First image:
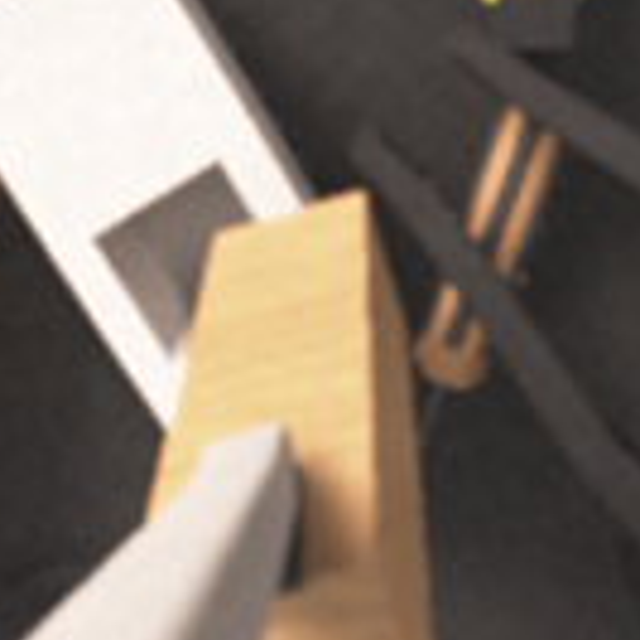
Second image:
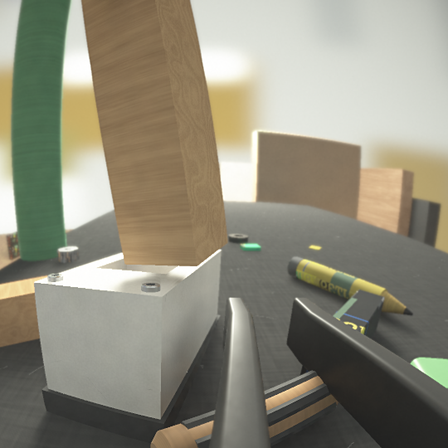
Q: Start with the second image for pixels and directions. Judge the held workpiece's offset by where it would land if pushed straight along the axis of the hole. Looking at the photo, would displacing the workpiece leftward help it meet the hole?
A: Yes

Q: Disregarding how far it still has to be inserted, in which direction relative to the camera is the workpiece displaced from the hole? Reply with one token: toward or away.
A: toward

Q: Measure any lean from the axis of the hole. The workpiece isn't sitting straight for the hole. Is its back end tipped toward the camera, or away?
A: Toward

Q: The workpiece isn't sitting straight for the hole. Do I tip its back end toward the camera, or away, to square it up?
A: Away

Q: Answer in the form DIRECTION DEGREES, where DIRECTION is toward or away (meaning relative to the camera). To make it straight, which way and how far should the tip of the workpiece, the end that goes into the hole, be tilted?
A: toward 6

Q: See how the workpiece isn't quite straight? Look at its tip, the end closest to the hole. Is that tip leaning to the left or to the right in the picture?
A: Right

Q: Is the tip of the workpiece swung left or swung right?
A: It's swung right.
